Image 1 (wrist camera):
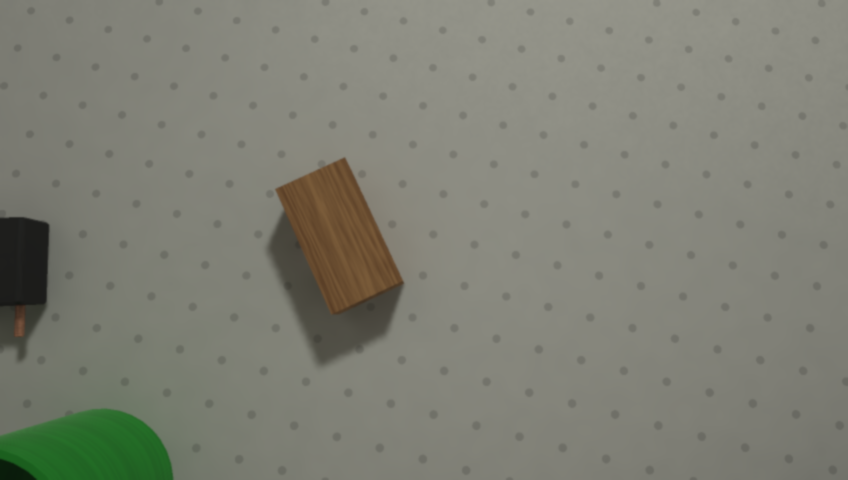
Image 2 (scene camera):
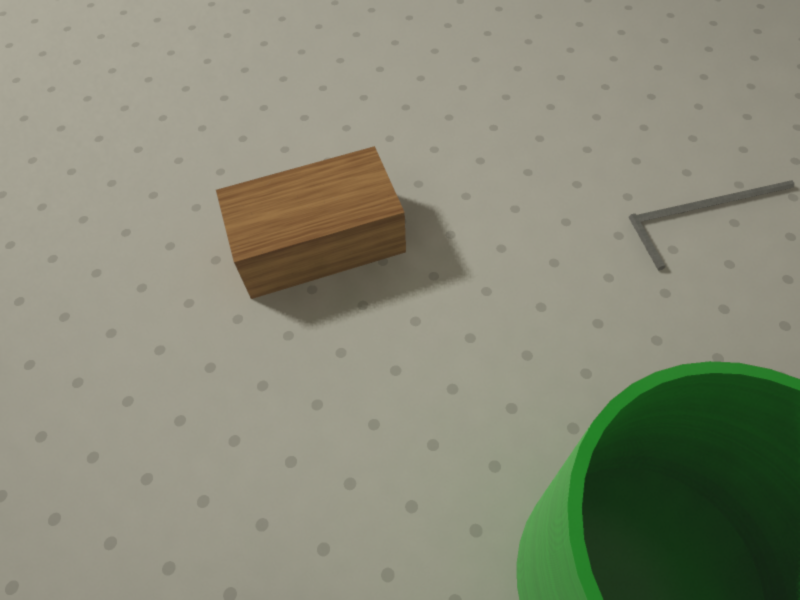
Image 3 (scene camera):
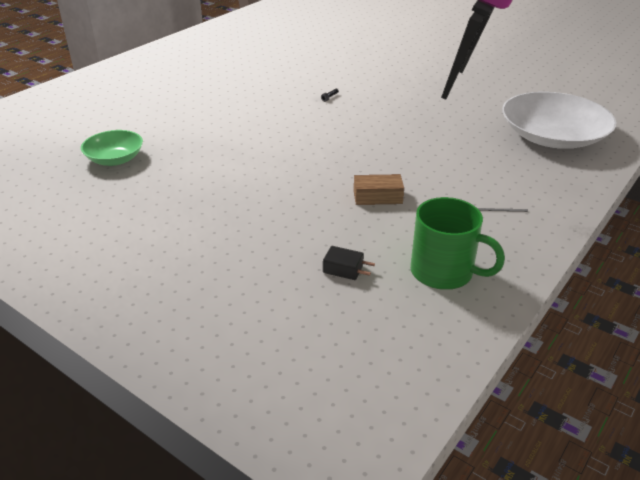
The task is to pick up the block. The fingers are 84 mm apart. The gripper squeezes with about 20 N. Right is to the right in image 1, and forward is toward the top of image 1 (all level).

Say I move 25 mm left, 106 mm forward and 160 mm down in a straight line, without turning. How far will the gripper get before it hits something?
About 176 mm
